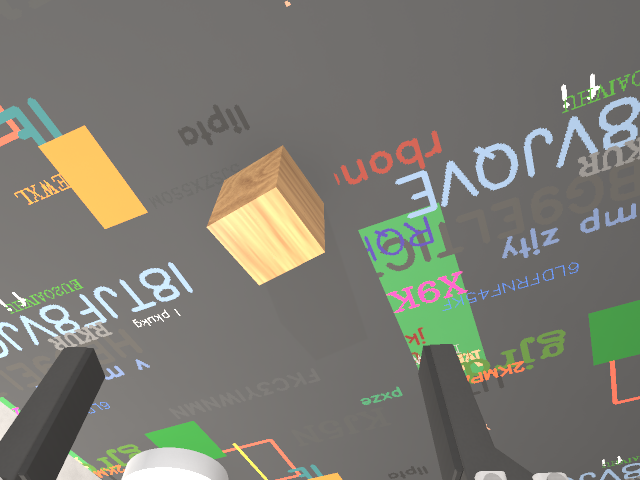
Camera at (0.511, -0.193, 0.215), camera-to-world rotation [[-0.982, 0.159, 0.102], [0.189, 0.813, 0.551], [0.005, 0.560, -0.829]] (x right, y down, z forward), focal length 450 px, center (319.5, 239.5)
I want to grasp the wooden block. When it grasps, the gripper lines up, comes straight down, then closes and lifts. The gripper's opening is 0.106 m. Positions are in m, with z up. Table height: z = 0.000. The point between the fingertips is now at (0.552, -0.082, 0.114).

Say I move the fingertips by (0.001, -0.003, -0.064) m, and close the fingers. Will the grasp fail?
Yes.
